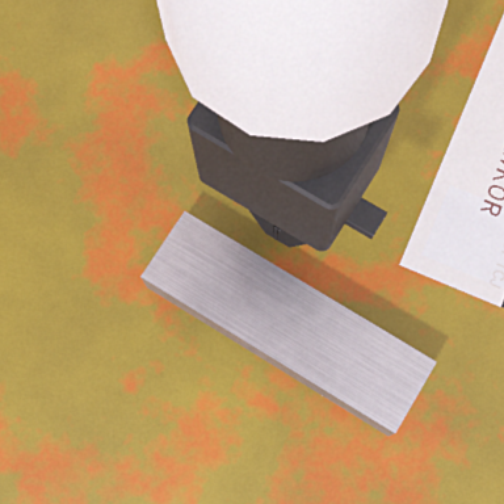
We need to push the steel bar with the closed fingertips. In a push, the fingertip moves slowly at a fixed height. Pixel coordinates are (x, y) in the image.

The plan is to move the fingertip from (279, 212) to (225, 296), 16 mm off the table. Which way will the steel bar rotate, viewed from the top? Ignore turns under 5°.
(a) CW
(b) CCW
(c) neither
b
